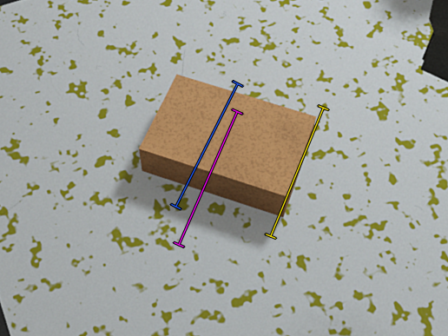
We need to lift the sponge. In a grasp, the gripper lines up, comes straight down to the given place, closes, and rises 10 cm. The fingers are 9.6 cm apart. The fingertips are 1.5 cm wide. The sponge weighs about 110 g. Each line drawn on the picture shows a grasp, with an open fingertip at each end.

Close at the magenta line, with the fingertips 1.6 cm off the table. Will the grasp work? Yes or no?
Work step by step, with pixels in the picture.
Open fingertips: (178, 244) and (237, 111)
Way in: a finger hits the sponge at (227, 92).
Answer: No
